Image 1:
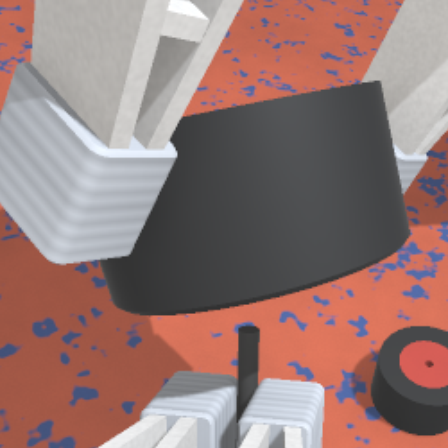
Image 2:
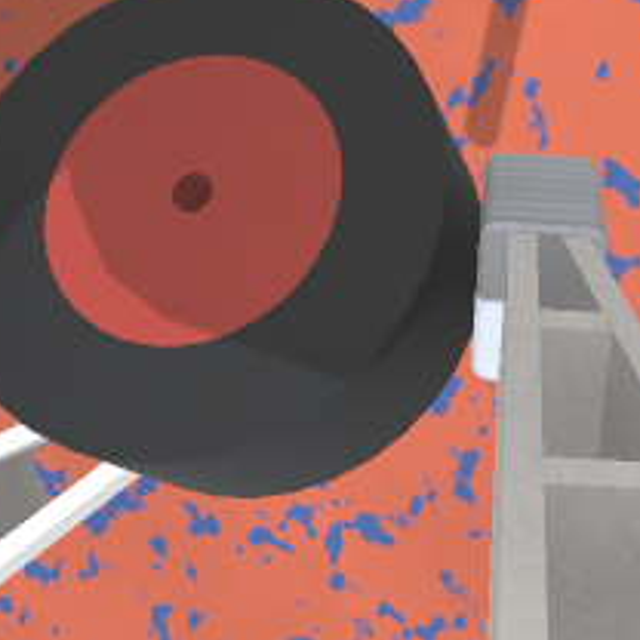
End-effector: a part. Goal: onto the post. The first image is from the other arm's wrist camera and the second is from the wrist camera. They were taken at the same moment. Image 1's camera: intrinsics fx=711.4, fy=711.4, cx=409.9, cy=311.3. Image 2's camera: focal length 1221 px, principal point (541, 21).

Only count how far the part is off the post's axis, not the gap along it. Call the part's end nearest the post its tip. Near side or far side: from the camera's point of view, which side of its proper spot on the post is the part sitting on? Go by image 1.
Near side

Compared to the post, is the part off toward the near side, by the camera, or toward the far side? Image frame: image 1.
Toward the near side, 1 mm.
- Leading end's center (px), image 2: (274, 268)
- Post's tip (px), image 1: (249, 329)
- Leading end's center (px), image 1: (267, 265)

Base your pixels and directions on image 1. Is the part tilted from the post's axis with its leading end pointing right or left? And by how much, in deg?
15.9° right

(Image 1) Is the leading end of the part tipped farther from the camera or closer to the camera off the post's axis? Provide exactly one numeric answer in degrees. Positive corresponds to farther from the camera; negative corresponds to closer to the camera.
-5.4

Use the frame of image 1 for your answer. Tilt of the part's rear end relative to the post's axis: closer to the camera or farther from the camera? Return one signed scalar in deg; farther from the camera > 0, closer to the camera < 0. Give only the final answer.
5.4
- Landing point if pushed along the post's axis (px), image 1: (264, 332)

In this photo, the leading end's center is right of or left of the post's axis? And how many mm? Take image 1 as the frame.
2 mm right
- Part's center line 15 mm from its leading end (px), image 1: (239, 161)
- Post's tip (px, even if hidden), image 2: (293, 244)
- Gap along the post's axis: 10 mm
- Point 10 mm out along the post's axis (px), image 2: (271, 241)
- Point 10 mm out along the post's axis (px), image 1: (250, 264)
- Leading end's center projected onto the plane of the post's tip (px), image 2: (297, 269)
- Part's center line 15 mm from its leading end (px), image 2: (220, 218)
